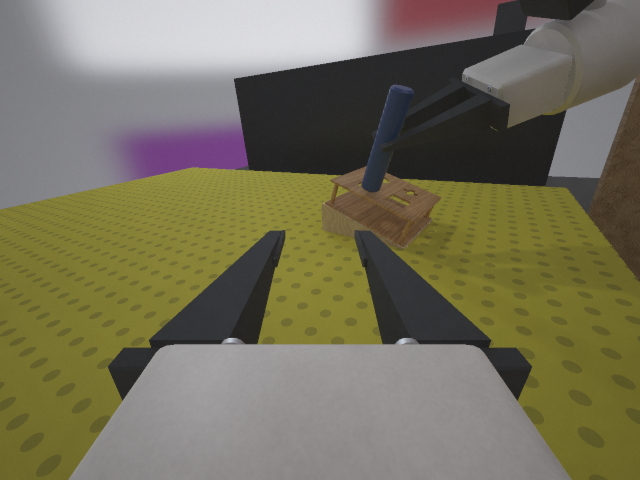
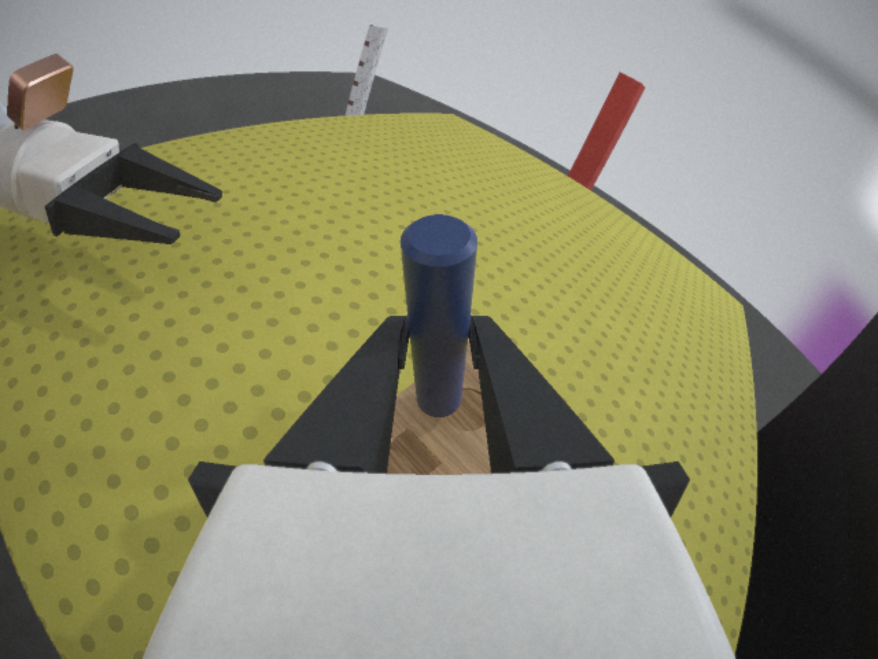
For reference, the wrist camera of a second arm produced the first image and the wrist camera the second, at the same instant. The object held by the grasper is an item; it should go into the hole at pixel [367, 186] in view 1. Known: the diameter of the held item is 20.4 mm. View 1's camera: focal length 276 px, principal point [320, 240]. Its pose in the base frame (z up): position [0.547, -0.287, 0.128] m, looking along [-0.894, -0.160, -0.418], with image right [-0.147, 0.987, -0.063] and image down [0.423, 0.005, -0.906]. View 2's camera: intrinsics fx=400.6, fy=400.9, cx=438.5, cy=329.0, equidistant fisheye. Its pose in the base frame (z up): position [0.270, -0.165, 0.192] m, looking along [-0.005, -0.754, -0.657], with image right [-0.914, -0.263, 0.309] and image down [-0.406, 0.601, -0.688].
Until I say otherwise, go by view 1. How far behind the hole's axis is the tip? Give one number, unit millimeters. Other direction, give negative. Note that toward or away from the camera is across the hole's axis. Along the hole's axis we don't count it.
-13.4
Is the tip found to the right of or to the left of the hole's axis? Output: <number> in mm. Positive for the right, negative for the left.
3.0
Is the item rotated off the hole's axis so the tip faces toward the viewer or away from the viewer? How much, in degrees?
Away, 5°
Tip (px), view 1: [370, 188]
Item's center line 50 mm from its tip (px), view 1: [385, 142]
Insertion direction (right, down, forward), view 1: [-0.20, 0.79, 0.58]
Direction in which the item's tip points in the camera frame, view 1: [-0.16, 0.74, 0.65]
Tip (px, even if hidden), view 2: [438, 398]
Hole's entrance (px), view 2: [467, 408]
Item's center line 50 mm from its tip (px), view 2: [438, 336]
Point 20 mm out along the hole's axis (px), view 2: [473, 391]
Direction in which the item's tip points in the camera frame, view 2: [0.00, 0.58, 0.81]
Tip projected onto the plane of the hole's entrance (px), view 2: [438, 402]
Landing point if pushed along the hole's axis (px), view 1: [369, 191]
